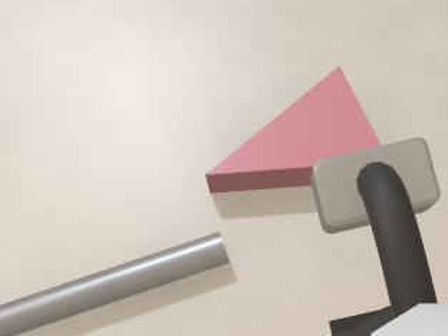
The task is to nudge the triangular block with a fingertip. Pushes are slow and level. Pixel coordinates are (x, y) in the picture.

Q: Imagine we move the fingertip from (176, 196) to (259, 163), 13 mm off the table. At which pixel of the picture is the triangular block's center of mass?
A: (312, 142)

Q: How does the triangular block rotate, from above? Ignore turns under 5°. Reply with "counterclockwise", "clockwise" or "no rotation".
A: no rotation
